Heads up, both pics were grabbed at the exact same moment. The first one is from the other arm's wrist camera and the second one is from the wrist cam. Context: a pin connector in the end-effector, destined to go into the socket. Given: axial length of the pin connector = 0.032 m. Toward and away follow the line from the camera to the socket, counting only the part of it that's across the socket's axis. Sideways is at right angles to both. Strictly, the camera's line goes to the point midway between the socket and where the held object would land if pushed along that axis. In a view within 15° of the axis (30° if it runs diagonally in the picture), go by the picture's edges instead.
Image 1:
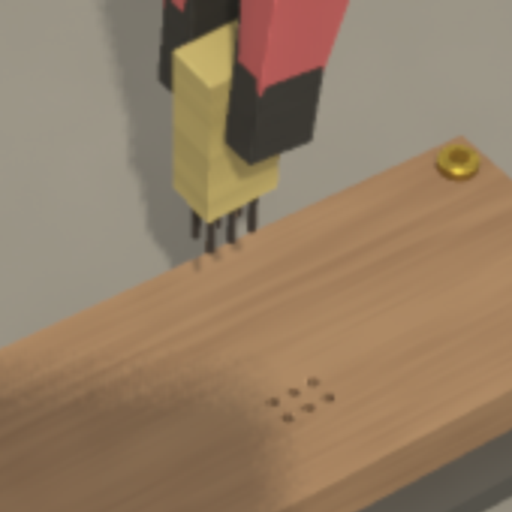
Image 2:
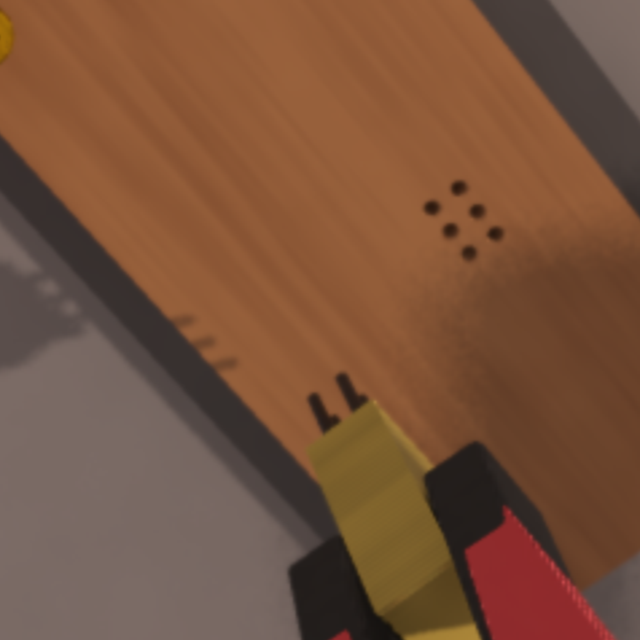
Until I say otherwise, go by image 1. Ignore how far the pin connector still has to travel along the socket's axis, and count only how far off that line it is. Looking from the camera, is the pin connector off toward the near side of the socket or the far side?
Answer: Far side
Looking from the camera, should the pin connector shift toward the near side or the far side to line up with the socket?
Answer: Near side
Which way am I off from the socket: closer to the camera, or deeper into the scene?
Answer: Deeper into the scene.
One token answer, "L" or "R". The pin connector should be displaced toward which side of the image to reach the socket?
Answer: R
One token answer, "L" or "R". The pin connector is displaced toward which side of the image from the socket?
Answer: L
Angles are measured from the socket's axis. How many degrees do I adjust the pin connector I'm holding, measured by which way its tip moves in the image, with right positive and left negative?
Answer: -2°
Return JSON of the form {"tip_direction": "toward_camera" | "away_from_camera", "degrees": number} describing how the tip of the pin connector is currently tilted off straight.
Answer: {"tip_direction": "away_from_camera", "degrees": 4}
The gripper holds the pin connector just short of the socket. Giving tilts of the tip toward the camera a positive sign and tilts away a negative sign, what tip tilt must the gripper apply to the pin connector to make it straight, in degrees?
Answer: +4°
